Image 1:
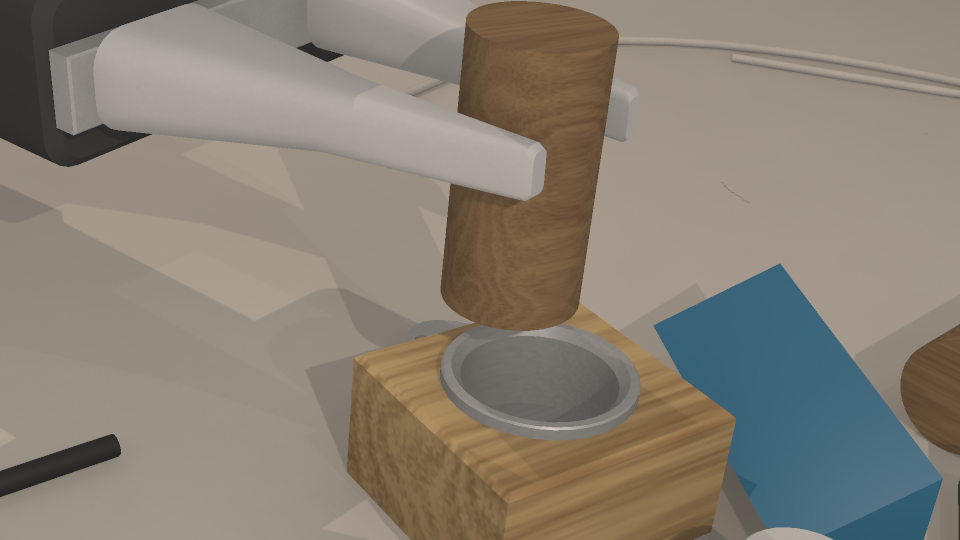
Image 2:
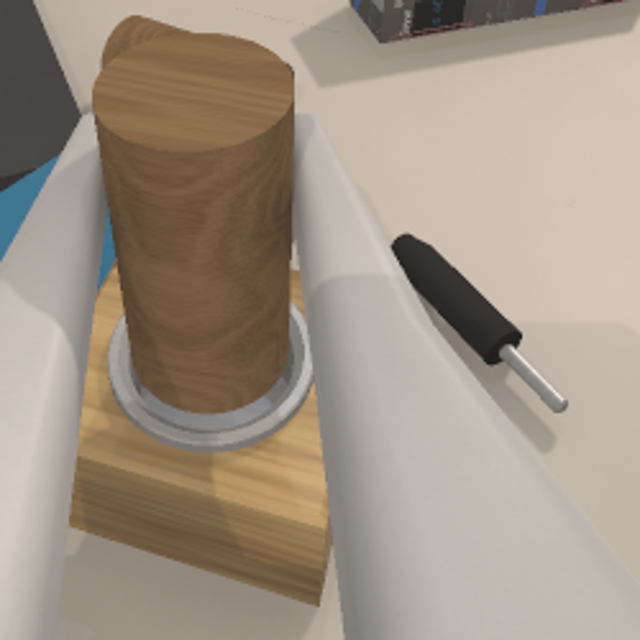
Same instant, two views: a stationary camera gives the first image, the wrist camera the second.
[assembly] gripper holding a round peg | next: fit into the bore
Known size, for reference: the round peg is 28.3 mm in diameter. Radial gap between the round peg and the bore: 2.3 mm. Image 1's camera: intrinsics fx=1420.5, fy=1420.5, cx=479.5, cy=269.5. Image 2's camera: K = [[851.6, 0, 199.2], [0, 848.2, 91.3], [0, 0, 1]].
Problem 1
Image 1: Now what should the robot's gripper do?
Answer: Move the round peg 0.83 cm right and 0.46 cm toward the camera. Then slide it straight in.
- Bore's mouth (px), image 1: [541, 370]
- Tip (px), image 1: [509, 294]
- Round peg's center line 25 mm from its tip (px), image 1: [523, 183]
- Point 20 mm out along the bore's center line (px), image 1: [552, 285]
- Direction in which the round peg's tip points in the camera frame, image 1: [-0.10, 0.87, 0.48]
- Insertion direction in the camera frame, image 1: [-0.10, 0.87, 0.48]
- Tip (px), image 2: [209, 343]
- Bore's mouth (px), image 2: [210, 348]
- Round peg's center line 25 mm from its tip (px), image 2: [203, 246]
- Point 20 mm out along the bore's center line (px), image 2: [206, 280]
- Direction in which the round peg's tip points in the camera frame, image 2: [0.05, 0.81, 0.59]
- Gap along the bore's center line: 1.41 cm
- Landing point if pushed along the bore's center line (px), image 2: [212, 390]
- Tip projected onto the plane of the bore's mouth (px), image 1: [502, 352]
